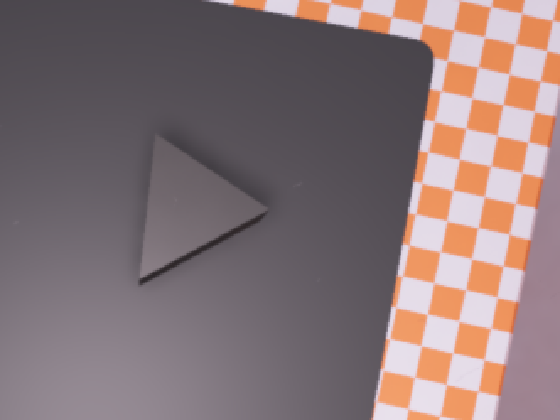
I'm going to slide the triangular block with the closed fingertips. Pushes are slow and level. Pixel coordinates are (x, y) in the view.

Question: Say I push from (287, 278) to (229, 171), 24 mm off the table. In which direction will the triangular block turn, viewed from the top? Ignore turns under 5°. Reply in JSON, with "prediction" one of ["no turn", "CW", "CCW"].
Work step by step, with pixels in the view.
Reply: In the view, it goes mostly up.
The center of mass is at (186, 213).
The push's line passes right of the center of mass.
Pushing up, right of the center of mass, turns it counterclockwise.
Answer: {"prediction": "CCW"}
